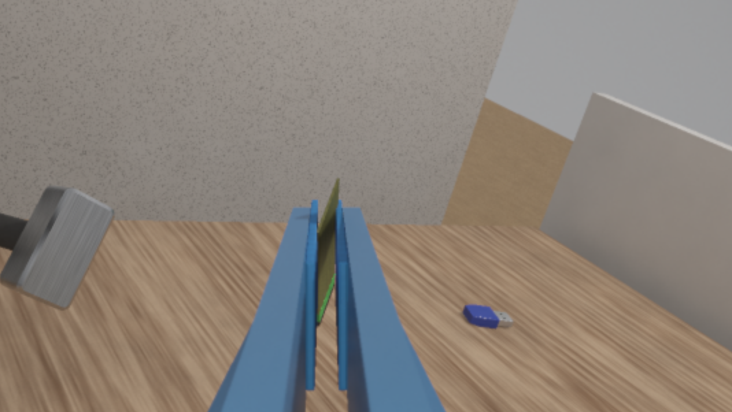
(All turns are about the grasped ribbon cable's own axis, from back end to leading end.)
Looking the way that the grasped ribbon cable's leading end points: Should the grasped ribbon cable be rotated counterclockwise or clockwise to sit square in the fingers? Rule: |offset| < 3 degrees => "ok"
Counterclockwise
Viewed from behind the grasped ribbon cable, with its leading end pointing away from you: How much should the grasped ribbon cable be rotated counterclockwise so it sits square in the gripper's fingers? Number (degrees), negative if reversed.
+20
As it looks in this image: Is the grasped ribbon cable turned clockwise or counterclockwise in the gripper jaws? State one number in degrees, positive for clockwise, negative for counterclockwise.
+20
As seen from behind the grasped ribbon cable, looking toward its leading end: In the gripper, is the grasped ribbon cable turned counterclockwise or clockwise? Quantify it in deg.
20 degrees clockwise
